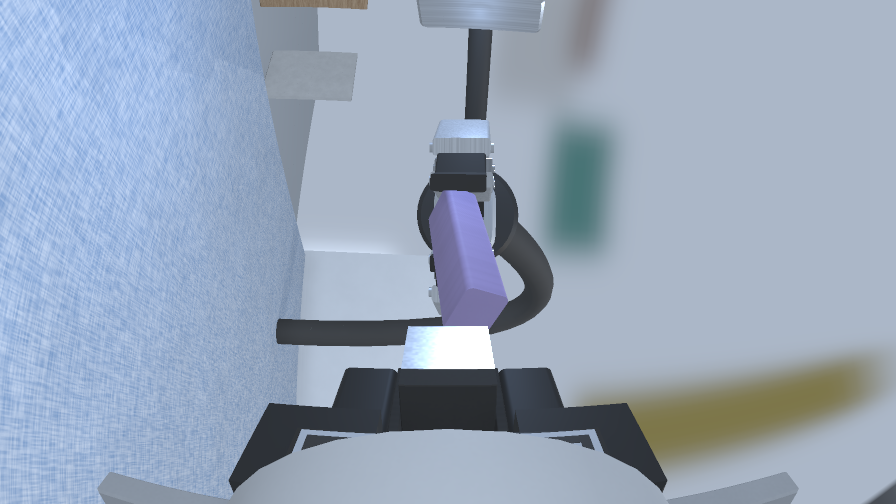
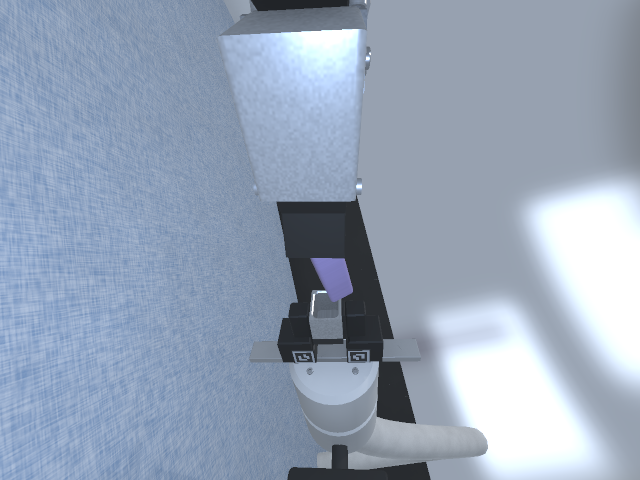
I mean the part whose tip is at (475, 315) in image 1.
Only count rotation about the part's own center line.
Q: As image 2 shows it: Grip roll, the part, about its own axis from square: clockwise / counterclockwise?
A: Counterclockwise
